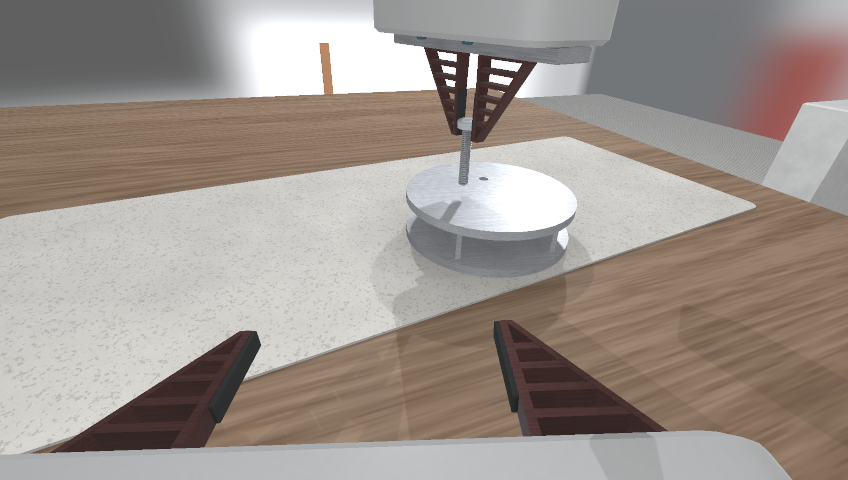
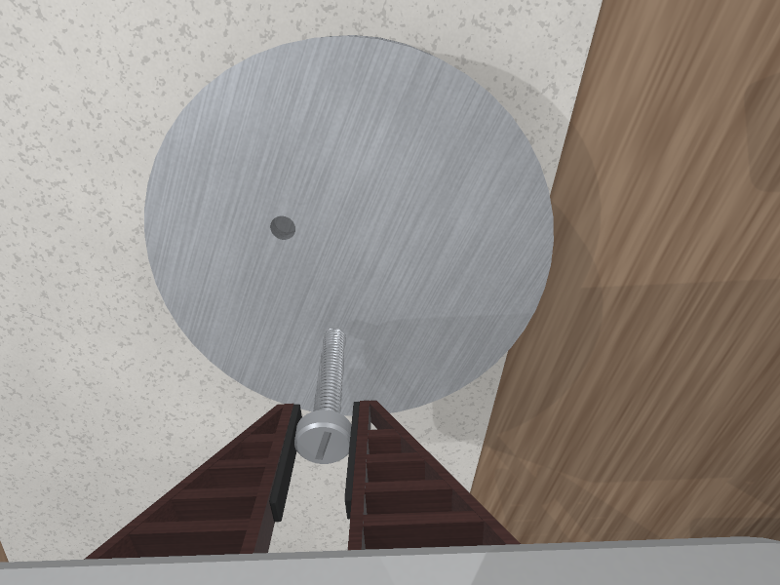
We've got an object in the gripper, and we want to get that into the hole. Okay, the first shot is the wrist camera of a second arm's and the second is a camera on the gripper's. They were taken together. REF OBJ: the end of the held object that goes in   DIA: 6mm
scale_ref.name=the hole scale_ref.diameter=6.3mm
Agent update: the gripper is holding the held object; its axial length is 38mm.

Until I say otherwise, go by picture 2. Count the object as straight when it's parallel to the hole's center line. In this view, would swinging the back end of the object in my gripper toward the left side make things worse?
No
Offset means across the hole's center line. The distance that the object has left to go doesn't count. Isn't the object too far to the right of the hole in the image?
Yes
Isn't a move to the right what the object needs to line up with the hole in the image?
No
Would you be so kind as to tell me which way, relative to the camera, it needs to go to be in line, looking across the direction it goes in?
Toward the camera
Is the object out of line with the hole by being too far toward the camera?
No
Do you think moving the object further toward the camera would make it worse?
No
